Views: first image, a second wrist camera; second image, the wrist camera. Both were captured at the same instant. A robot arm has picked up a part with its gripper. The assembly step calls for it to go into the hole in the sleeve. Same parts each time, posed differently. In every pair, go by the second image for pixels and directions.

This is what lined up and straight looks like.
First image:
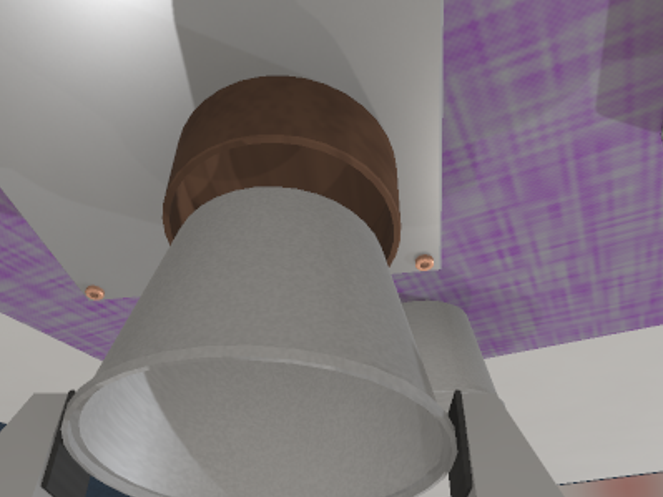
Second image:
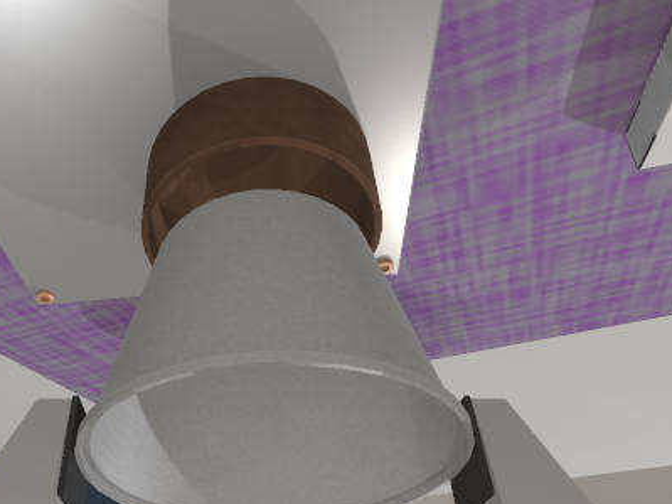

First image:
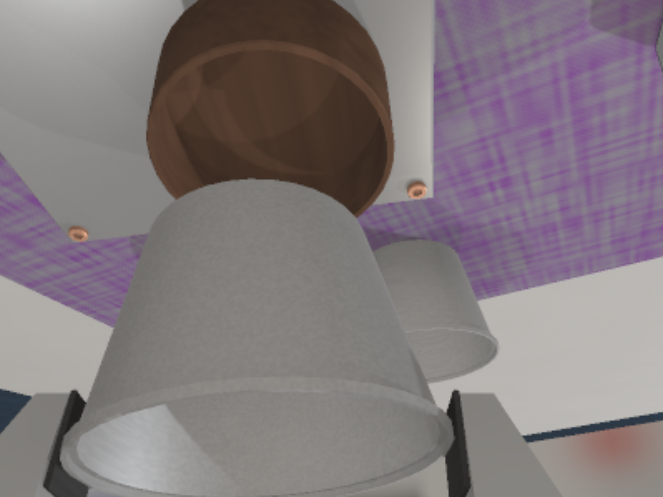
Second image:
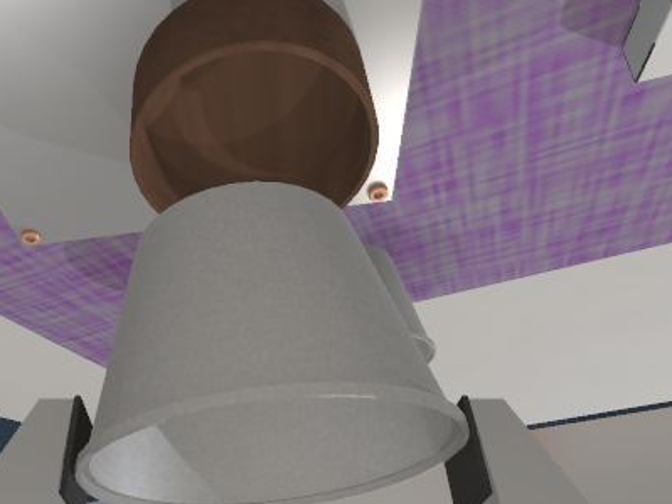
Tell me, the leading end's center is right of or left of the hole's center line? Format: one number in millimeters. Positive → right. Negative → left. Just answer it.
-4

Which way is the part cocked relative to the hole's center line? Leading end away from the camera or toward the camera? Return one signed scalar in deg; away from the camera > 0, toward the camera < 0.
-4
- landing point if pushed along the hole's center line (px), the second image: (239, 186)

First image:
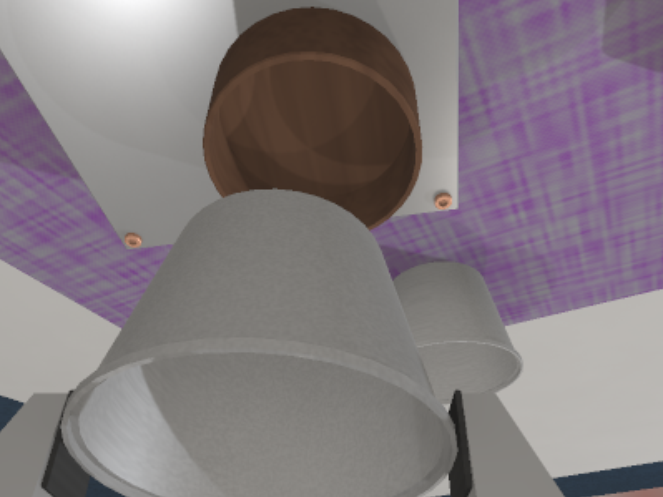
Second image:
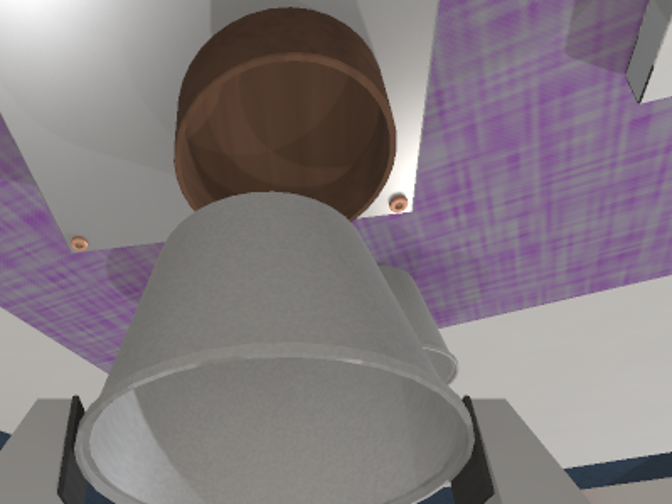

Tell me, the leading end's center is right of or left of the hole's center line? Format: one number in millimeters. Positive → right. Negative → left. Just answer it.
-8

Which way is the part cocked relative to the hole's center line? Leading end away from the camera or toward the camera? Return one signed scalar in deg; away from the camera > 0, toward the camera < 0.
0
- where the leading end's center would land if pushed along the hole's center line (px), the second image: (257, 180)

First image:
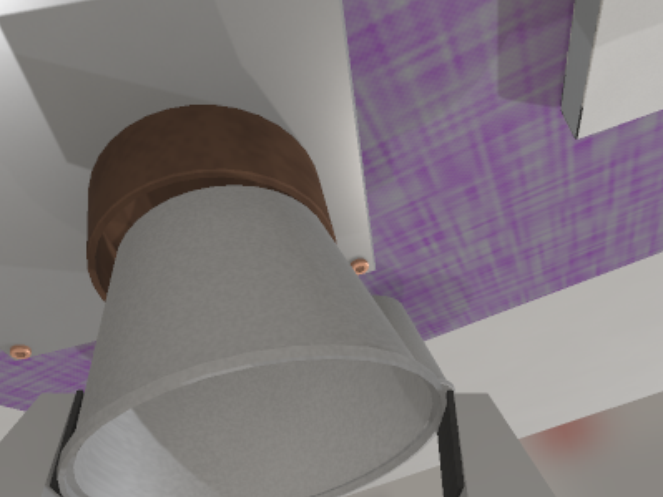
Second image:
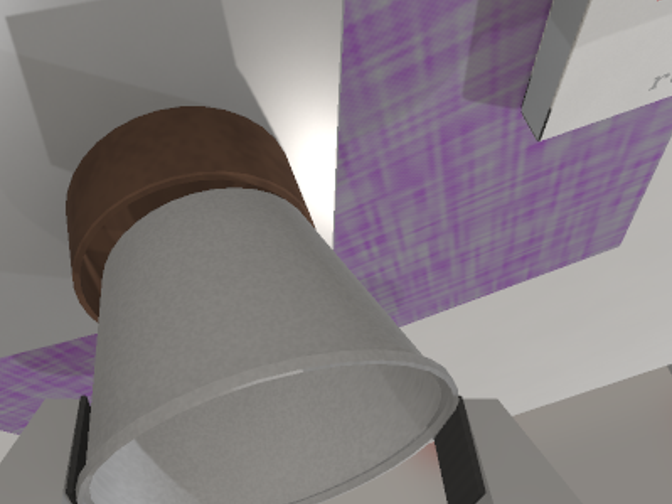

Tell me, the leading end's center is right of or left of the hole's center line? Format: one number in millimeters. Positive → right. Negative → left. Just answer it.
3

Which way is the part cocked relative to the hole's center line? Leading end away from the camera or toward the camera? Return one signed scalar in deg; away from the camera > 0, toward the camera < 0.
-2
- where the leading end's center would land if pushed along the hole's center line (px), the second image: (208, 264)
